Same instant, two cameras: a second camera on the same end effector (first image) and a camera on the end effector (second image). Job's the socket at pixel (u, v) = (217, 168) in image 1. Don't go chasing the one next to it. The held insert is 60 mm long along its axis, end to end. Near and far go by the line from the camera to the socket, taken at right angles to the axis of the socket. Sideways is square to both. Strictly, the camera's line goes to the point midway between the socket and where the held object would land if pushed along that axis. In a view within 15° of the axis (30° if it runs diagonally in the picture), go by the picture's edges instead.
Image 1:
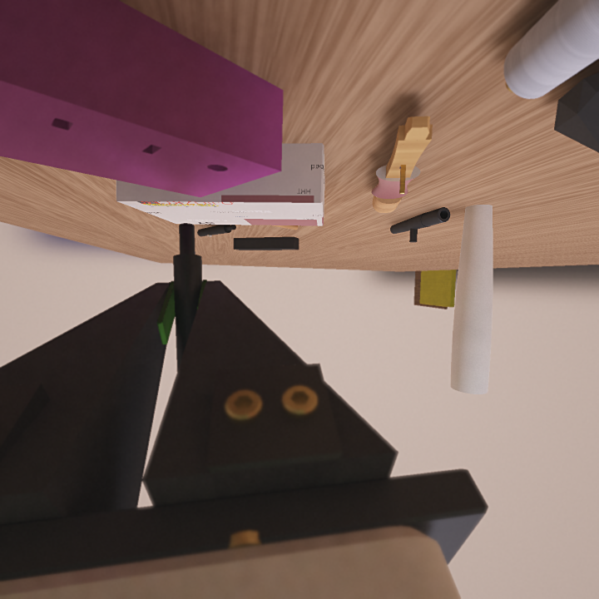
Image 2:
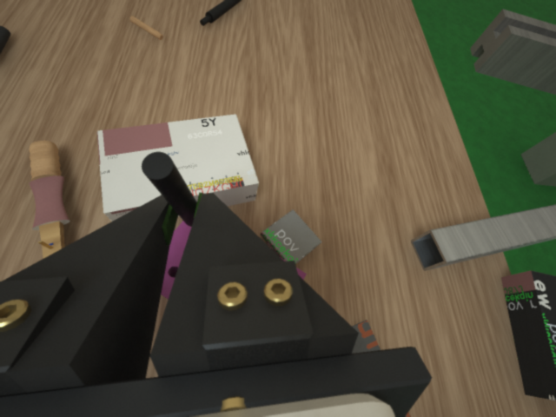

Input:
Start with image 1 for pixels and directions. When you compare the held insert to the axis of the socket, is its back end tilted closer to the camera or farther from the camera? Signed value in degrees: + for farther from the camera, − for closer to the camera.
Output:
-10

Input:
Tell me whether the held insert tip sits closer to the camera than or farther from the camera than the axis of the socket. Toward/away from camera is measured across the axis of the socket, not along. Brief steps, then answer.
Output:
Image 1: leading end at (186, 225), socket at (217, 168)
Image 2: leading end at (197, 222), socket at (174, 271)
Let g be the gap along the axis, d the offset away from image 1's camera, and s the offset to the right in image 1
s ≈ -8.1 mm
In image 1 it looks 17.3 mm out along the axis: 0.96 g + 0.29 d + 0.01 s = 17.3
In image 2 it looks 19.9 mm across the axis (right is positive): 0.71 d - 0.7 s = 19.9
Solving: g = 12.1 mm, d = 20.0 mm
So: Farther

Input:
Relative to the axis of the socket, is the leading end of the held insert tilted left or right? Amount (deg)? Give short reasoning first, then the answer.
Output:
Leading end at (186, 225)
30 mm back along its center line: (189, 323)
If it were straight, that would be at (185, 322)
The difference has a component of 4.0 px right
At about 3.45 px/mm, that's 4.0 / 3.45 = 1.2 mm
Its back end leans asin(1.2 / 30) = 2° that way, so its leading end points left
So: 2° left
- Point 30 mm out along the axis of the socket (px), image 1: (216, 286)
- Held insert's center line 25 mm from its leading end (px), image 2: (186, 206)
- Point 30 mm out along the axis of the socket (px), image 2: (159, 252)
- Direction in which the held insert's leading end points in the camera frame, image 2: [-0.12, 0.28, 0.95]
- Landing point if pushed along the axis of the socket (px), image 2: (200, 232)
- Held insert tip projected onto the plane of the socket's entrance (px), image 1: (187, 185)

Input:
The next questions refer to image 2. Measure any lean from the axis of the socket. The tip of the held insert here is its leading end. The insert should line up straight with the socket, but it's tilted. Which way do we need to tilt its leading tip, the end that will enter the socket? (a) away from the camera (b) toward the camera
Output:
b

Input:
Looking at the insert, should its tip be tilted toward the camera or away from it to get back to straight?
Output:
toward
